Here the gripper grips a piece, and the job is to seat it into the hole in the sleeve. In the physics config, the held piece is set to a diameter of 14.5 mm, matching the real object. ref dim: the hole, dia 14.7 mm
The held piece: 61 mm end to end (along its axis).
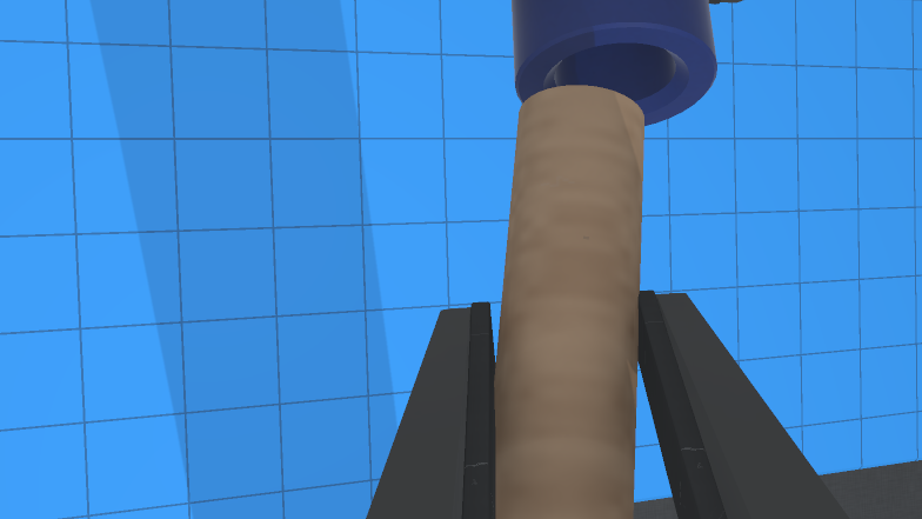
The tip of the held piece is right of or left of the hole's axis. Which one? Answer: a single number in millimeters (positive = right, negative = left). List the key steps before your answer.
Tip at (581, 119), hole at (615, 84)
Gap along the axis ≈ 6.3 mm
Pushed straight in, it lands at (578, 72)
Its miss has a component of 36.8 px left
Scale that way ≈ 8.41 px/mm
Offset = 36.8 / 8.41 = 4.4 mm
So: -4.4

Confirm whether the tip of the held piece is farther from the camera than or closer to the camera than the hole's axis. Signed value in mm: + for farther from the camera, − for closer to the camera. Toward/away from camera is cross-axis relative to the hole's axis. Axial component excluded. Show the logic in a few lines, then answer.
Tip at (581, 119), hole at (615, 84)
Gap along the axis ≈ 6.3 mm
Pushed straight in, it lands at (578, 72)
Its miss has a component of 15.0 px closer to the camera
Scale that way ≈ 4.43 px/mm
Offset = 15.0 / 4.43 = 3.4 mm
So: -3.4

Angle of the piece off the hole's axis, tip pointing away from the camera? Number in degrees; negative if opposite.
2

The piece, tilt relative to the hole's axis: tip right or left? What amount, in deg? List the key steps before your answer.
Tip at (581, 119)
30 mm back along its center line: (566, 374)
If it were straight, that would be at (599, 376)
The difference has a component of 33.1 px left
At about 9.75 px/mm, that's 33.1 / 9.75 = 3.4 mm
Its rear end leans asin(3.4 / 30) = 7° that way, so its tip points right
So: 7 deg right
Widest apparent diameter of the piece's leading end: 126 px
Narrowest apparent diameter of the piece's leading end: 65 px
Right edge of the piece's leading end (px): (644, 120)
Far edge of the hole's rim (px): (617, 114)
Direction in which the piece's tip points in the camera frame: [0.07, -0.92, 0.39]
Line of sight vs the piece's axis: 59 deg
